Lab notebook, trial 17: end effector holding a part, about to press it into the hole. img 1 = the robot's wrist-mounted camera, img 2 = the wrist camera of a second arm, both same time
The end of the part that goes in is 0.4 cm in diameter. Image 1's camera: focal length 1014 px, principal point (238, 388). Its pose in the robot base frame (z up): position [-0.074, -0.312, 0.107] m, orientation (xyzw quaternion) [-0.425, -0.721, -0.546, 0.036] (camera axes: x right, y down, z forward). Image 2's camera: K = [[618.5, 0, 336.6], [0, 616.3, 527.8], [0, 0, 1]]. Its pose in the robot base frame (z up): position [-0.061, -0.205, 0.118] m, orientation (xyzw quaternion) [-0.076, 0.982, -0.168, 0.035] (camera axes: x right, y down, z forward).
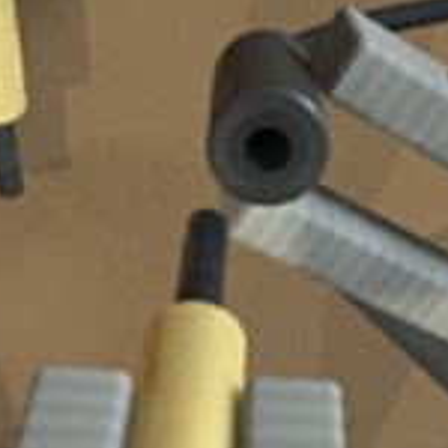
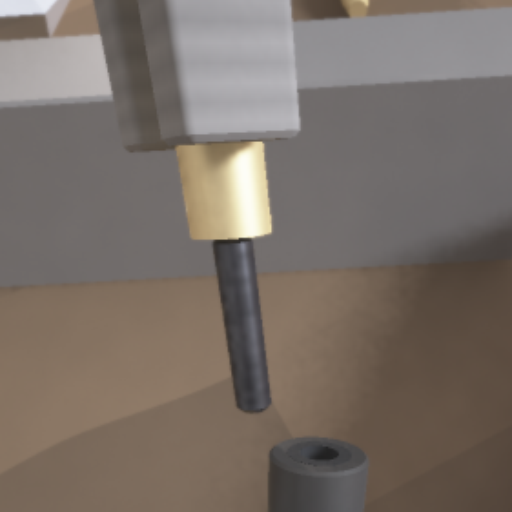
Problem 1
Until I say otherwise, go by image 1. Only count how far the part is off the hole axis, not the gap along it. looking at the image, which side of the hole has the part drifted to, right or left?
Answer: left

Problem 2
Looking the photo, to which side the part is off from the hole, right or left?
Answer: Left

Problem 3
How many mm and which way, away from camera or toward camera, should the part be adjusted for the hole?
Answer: 6 mm toward the camera.

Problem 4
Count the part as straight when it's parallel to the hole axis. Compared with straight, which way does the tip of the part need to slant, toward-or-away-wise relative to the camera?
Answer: Away from the camera

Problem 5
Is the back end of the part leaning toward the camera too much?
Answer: No
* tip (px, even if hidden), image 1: (207, 223)
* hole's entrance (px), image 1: (267, 149)
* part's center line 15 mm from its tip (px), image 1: (197, 320)
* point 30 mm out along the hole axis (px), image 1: (275, 297)
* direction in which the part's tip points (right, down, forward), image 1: [0.03, -0.64, 0.77]
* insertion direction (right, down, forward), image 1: [0.01, -0.53, 0.85]
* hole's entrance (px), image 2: (319, 453)
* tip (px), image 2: (254, 409)
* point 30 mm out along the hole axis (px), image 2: (340, 146)
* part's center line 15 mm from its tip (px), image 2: (235, 267)
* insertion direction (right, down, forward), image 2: [-0.08, 0.88, 0.47]
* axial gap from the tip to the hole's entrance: 4 mm
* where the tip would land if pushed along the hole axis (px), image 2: (254, 442)
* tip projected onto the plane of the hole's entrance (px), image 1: (209, 207)

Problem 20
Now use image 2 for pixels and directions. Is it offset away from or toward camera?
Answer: Away
